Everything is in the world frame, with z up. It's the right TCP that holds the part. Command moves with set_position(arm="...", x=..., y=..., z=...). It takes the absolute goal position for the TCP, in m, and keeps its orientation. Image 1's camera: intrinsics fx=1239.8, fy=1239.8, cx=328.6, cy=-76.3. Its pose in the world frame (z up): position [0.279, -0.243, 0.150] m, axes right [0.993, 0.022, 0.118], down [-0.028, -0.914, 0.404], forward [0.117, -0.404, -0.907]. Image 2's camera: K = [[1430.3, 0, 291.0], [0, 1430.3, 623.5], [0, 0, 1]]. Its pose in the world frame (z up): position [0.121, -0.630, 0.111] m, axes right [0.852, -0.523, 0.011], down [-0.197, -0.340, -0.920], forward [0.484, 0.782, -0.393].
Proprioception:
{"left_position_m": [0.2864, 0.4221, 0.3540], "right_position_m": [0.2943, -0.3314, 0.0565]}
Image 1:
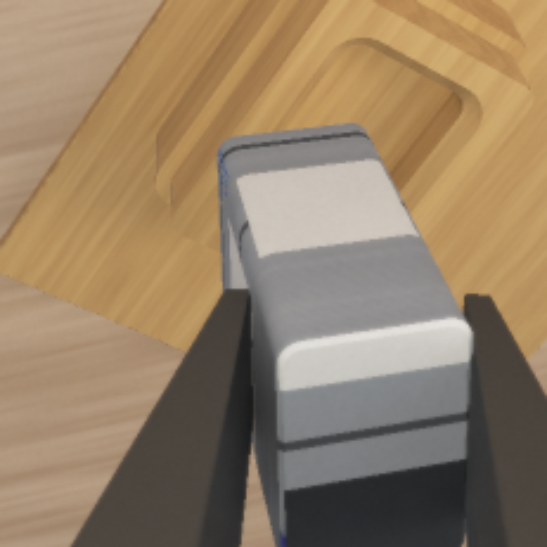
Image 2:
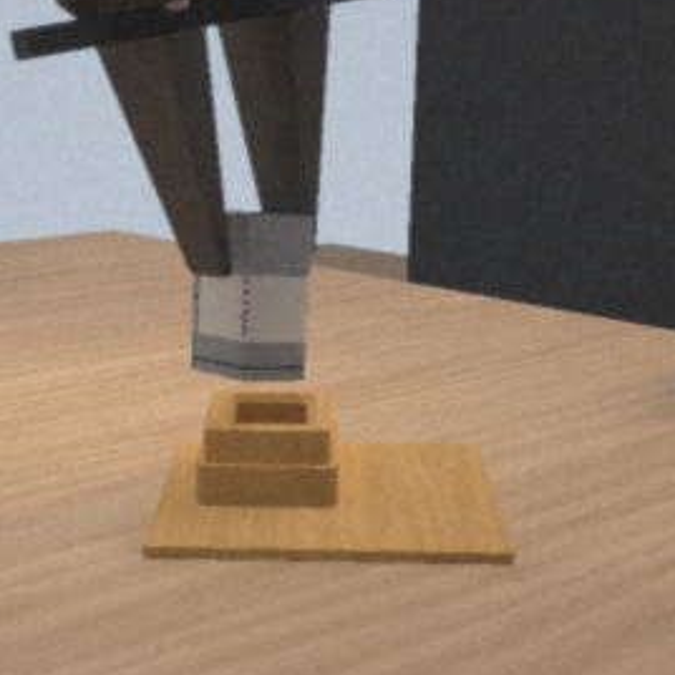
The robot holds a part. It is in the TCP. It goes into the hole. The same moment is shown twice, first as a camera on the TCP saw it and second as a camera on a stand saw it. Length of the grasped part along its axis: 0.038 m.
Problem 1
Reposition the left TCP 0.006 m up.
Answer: set_position(arm="left", x=0.2864, y=0.4221, z=0.3600)
